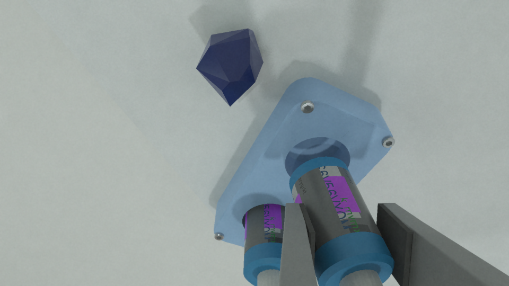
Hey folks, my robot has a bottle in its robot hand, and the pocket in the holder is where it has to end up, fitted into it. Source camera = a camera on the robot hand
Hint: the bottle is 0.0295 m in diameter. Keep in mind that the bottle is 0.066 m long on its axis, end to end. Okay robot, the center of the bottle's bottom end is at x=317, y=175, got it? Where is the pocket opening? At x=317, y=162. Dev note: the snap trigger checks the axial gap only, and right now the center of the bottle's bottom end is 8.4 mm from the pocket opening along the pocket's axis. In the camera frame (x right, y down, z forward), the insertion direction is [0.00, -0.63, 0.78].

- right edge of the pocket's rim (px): x=350, y=156
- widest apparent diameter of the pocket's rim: 66 px
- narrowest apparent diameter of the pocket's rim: 48 px
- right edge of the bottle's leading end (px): x=342, y=168
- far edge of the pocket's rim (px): x=321, y=184
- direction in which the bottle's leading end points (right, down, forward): [-0.15, -0.65, 0.75]
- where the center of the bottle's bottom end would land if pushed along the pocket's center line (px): x=315, y=164
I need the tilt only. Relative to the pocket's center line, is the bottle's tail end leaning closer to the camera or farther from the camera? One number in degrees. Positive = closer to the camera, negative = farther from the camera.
-4
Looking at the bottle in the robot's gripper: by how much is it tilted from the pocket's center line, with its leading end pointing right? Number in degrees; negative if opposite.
-8
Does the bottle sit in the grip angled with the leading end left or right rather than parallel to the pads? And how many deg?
9° left
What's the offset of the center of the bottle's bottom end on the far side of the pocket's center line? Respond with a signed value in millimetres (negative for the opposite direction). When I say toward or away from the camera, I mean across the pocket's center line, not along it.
1
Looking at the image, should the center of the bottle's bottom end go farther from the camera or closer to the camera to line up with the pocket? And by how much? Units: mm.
1 mm closer
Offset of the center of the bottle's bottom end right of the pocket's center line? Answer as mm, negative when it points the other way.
-1
